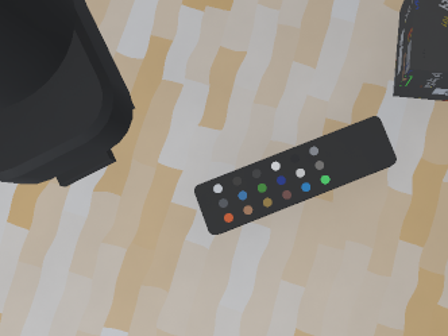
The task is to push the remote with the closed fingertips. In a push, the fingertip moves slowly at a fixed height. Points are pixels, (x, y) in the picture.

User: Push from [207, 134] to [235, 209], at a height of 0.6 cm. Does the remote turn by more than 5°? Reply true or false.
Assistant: true
